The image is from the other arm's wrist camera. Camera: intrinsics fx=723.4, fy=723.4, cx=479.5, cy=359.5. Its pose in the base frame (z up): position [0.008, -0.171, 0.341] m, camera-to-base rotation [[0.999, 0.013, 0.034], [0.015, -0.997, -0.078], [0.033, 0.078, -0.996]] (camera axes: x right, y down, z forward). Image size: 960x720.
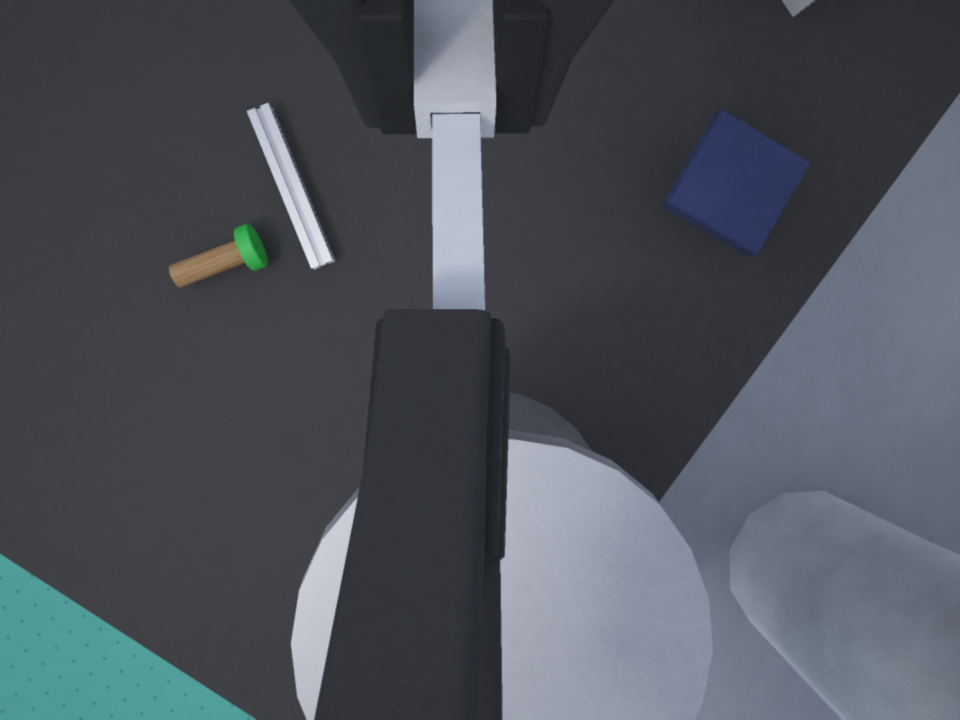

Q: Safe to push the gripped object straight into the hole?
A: Yes. It's lined up and straight, so guide it straight in.

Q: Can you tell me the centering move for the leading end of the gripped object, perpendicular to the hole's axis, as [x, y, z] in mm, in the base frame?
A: [-0.1, 0.0, 0.0]

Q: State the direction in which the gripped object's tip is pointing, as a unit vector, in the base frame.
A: [-0.02, 0.93, -0.37]

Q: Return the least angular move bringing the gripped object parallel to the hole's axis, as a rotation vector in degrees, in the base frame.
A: [0, 0, 0]

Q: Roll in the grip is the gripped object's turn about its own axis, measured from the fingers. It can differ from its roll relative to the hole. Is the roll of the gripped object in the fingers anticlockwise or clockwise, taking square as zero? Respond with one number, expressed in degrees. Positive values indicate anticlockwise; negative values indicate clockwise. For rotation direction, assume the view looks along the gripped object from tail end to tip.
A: -7.1

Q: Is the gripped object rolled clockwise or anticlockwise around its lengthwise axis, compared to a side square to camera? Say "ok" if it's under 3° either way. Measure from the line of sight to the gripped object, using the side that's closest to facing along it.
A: ok
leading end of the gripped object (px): [456, 121]
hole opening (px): [455, 120]
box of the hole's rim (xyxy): [429, 112, 480, 129]
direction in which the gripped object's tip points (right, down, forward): [-0.02, -0.95, 0.30]

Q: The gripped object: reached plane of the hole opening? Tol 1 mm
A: yes
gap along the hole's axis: 0 mm
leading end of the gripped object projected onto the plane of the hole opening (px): [456, 120]
